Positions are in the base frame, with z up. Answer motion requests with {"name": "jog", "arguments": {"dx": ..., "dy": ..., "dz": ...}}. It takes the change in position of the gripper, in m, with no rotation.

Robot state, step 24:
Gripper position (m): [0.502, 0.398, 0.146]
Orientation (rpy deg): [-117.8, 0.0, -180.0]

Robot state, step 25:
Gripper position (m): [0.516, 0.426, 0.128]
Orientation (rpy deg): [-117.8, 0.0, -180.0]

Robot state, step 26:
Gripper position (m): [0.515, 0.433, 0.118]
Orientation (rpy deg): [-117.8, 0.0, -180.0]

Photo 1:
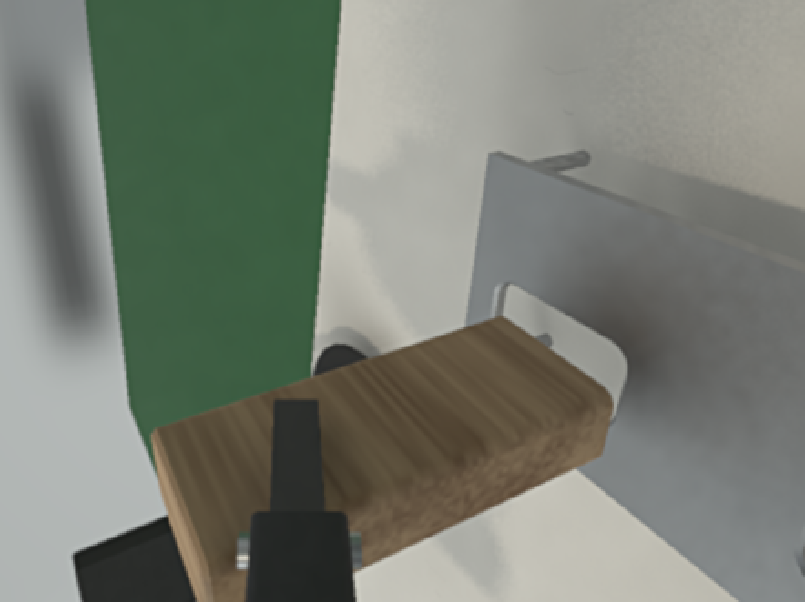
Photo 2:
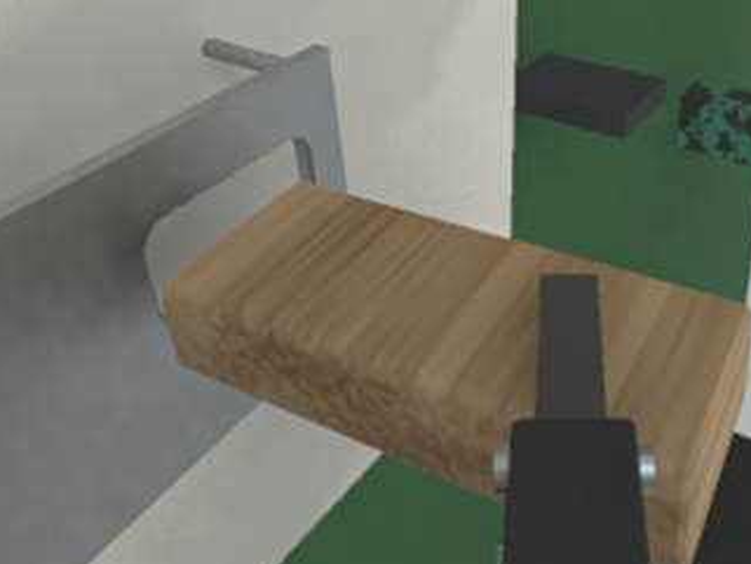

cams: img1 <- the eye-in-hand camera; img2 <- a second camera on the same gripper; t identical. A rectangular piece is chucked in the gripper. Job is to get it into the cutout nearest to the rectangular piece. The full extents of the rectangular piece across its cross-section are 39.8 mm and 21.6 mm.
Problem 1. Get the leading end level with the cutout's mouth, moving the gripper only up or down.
{"name": "jog", "arguments": {"dx": 0.000, "dy": 0.000, "dz": -0.011}}

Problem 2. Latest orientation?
[-117.8, 0.0, -180.0]
